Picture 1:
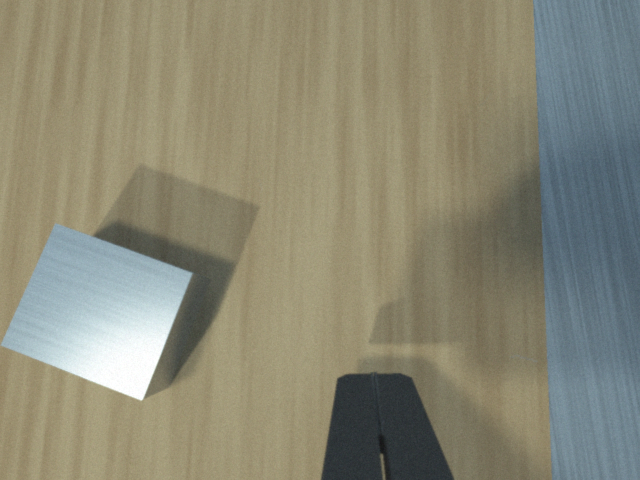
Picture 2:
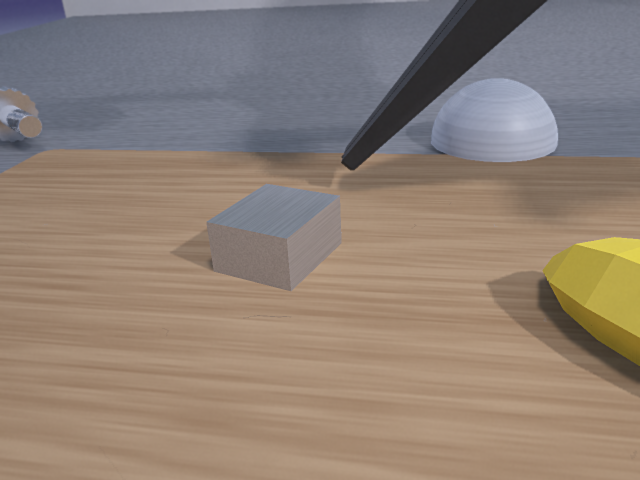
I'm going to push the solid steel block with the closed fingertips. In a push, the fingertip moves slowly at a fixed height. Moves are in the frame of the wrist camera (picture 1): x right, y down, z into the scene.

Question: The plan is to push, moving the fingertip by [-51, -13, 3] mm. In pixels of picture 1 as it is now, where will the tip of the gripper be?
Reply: [149, 320]

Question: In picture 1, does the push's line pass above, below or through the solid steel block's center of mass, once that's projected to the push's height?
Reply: Through it

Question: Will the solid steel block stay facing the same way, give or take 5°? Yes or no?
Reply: Yes

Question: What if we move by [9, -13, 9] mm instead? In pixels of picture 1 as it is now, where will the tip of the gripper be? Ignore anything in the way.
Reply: [405, 314]

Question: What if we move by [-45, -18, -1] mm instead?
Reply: [168, 300]

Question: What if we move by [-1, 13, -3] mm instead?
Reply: [368, 443]
